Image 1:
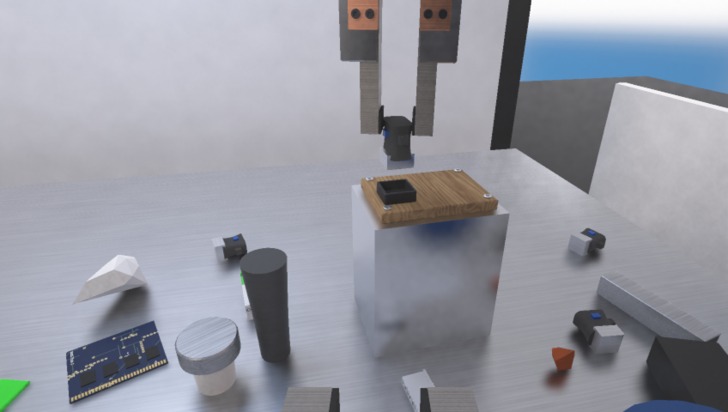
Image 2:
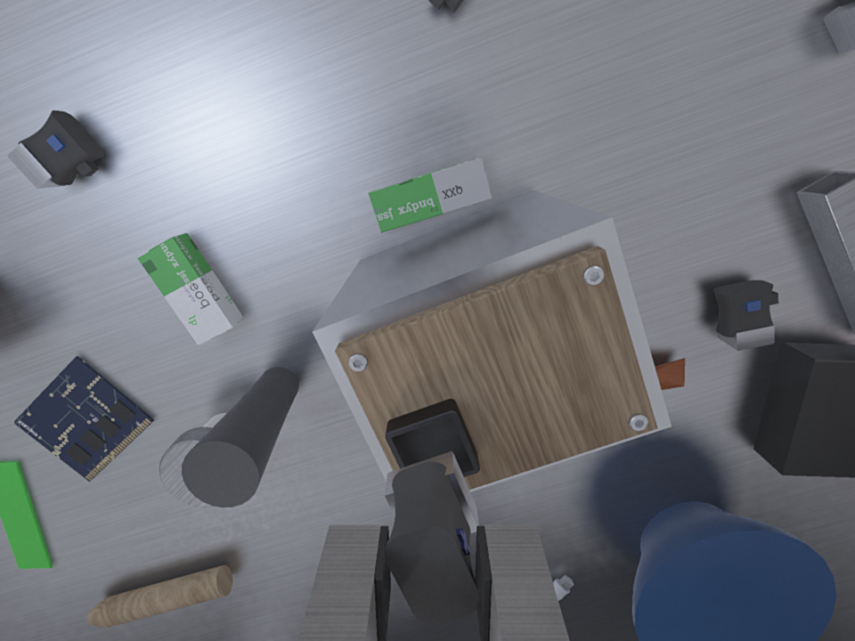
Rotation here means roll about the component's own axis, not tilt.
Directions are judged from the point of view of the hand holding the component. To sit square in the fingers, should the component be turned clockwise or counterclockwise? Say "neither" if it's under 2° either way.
Clockwise
